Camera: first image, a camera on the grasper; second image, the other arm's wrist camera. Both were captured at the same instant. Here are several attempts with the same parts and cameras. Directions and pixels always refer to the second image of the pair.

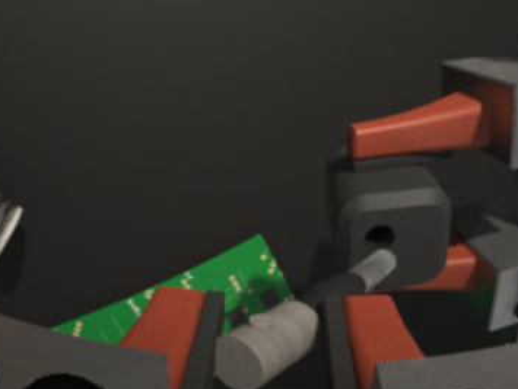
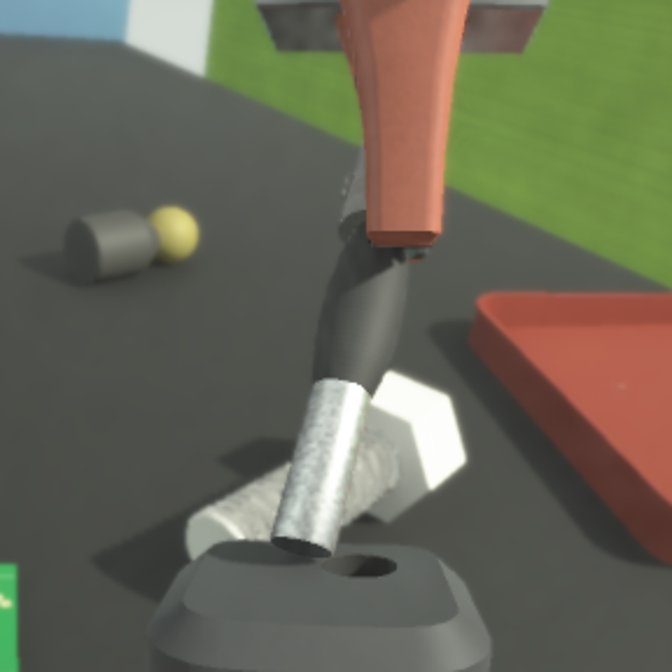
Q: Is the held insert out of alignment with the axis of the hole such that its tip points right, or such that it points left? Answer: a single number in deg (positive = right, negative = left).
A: -10.6

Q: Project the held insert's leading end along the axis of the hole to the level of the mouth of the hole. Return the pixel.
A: [300, 566]

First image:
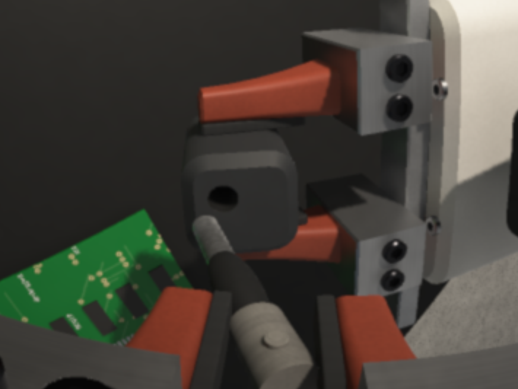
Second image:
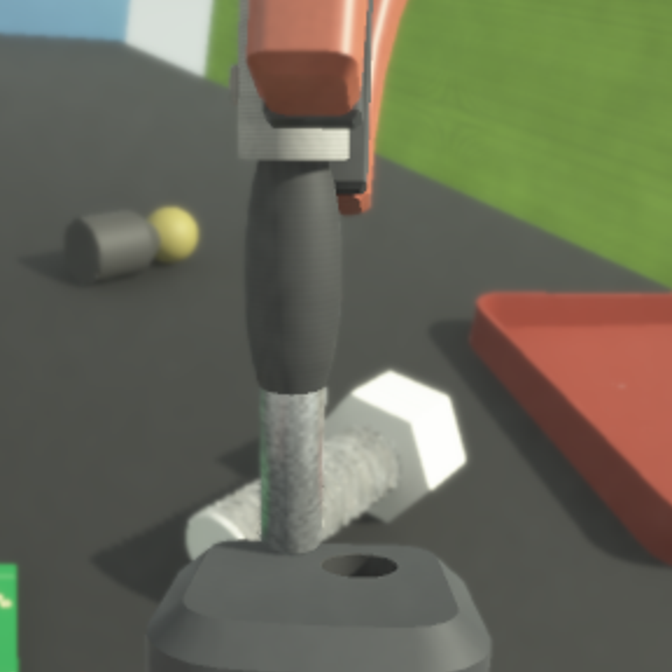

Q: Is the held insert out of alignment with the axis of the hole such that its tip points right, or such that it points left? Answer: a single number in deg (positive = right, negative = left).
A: 1.4

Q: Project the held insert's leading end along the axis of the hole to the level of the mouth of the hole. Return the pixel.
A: [291, 547]

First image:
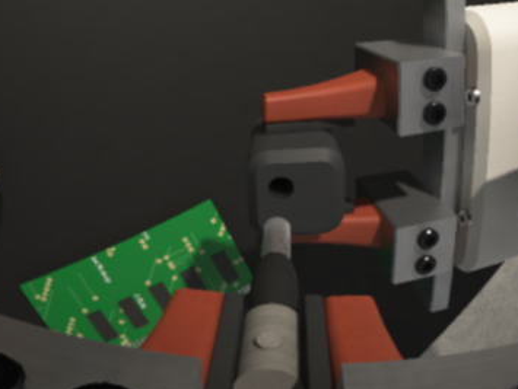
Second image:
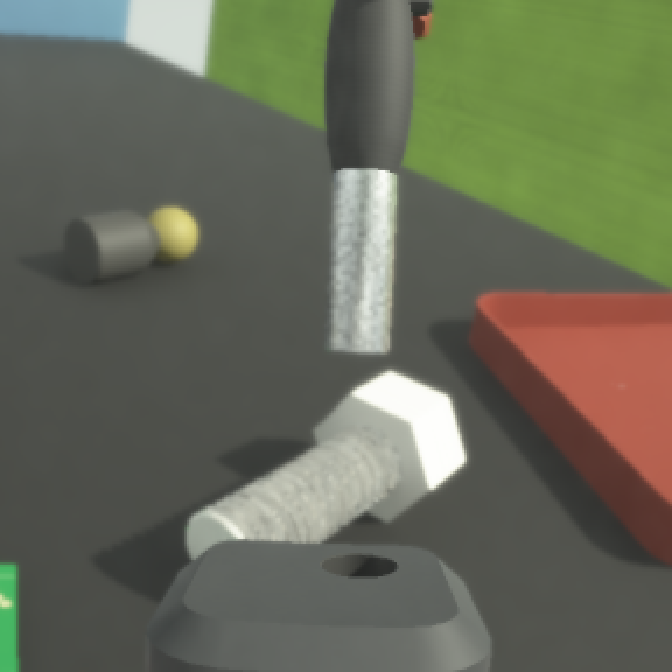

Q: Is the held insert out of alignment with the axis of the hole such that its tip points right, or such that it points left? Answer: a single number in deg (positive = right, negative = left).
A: -1.2

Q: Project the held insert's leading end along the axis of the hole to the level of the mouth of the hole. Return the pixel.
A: [346, 560]

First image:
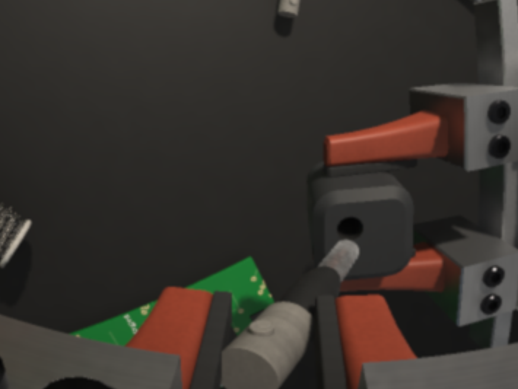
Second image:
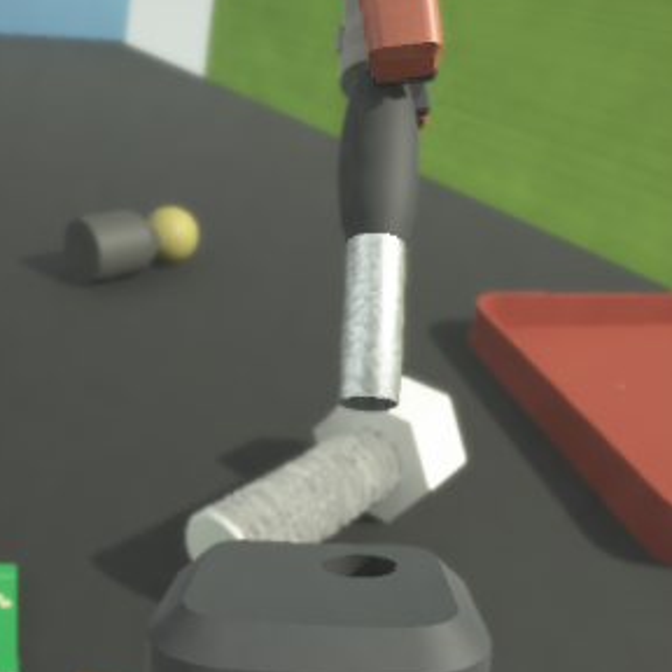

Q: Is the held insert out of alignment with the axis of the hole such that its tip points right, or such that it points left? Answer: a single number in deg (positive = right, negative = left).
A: -0.7

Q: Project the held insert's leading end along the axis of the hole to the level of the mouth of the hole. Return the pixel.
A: [360, 556]
